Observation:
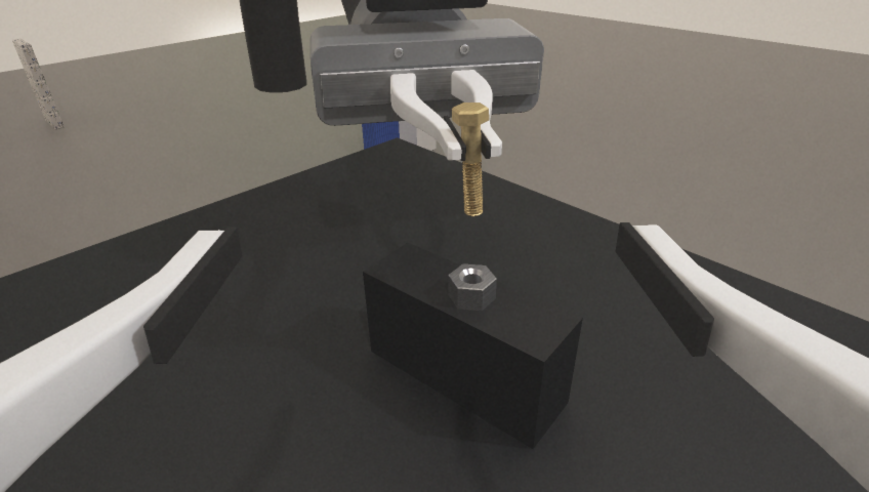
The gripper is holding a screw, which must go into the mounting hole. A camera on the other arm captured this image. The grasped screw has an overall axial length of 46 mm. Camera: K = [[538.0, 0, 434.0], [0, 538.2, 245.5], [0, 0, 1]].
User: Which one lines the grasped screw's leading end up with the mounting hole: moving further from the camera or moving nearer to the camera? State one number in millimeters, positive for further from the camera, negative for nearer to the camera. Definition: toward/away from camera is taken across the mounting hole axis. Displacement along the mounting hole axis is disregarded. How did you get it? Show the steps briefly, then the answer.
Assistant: Bottom at [473, 212], mounting hole at [472, 276]
Gap along the axis ≈ 29.4 mm
Pushed straight in, it lands at [472, 268]
Its miss has a component of 7.3 px further from the camera
Scale that way ≈ 1.28 px/mm
Offset = 7.3 / 1.28 = 5.7 mm
Answer: -5.7

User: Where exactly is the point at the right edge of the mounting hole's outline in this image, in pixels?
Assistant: [481, 276]

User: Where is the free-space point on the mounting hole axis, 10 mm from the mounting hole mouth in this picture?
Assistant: [472, 257]

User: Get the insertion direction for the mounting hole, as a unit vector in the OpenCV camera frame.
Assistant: [0.02, 0.84, 0.54]

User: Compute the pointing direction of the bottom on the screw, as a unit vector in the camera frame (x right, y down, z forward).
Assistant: [0.07, 0.85, 0.52]

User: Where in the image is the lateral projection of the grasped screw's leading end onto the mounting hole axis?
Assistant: [473, 218]
